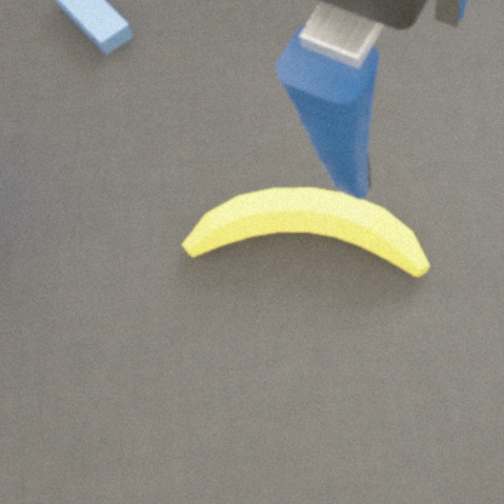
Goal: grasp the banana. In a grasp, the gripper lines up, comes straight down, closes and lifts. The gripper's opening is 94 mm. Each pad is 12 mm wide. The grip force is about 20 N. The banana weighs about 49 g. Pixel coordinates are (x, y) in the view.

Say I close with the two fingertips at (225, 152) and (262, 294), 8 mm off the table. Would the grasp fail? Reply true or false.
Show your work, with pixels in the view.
Way in: clear.
The fingers overlap it by 15 mm from their tips.
Width at the pads: 25 mm
Once gripped, the pads press on it head-on.
Weight: about 49 g
Center of mass: (308, 220), 37 mm horizontally from the middle of where it's gripped
The pads can hold that.
Answer: false
